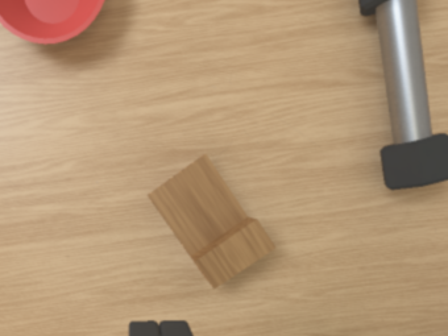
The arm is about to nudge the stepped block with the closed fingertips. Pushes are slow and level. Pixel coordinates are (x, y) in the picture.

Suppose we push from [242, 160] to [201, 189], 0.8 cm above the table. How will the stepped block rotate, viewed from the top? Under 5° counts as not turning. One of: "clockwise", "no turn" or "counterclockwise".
counterclockwise
